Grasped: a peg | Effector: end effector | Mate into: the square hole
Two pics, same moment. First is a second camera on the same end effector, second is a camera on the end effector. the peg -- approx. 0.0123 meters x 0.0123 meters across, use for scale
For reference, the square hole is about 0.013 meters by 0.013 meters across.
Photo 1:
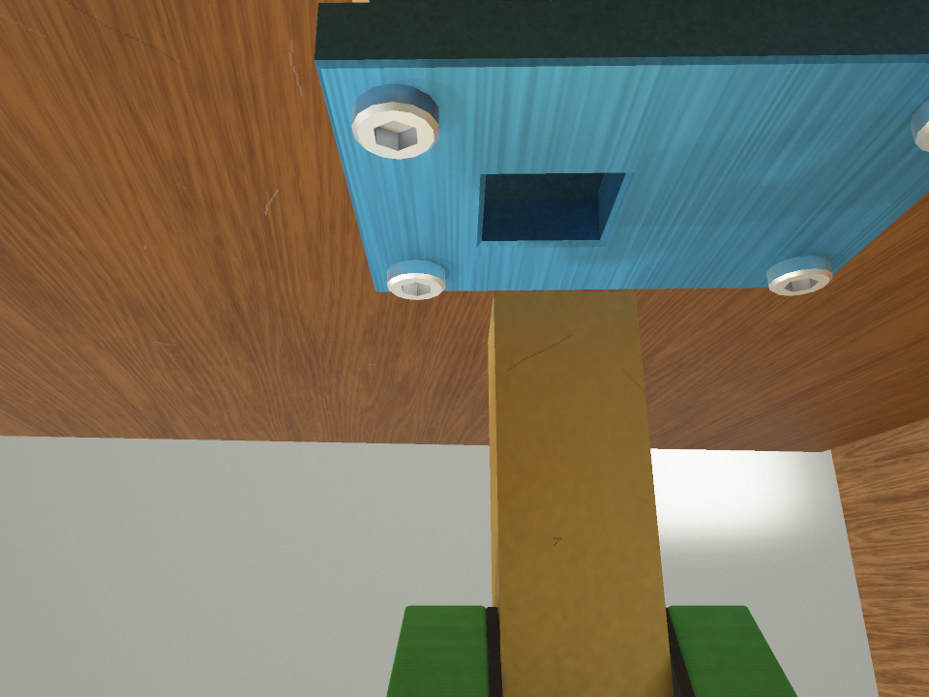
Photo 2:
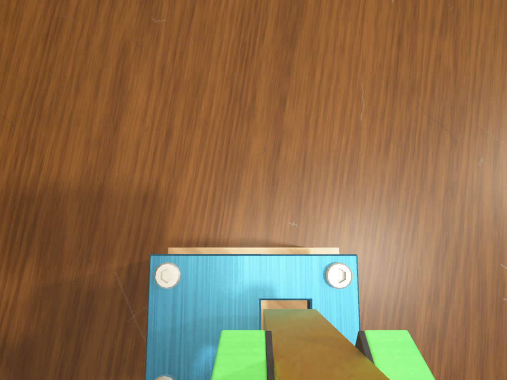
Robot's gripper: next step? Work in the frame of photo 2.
It's lined up and straight, so guide it straight in.
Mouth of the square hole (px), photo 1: [548, 214]
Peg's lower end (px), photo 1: [555, 318]
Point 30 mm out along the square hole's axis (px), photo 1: [567, 518]
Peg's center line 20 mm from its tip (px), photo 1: [566, 535]
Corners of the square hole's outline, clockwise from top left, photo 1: [486, 177], [627, 176], [600, 244], [481, 245]
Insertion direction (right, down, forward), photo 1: [-0.01, -0.94, 0.34]
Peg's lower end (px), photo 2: [289, 336]
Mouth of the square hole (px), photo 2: [285, 326]
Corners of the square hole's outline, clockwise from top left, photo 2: [261, 300], [310, 300], [311, 352], [261, 352]
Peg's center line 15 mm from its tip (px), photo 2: [297, 354]
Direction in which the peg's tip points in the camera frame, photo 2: [0.00, 0.14, 0.99]
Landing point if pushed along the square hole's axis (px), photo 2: [285, 326]
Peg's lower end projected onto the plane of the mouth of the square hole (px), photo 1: [548, 213]
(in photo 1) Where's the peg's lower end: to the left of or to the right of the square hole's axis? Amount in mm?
0 mm
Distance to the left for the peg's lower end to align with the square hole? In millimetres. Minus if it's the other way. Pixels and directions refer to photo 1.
0
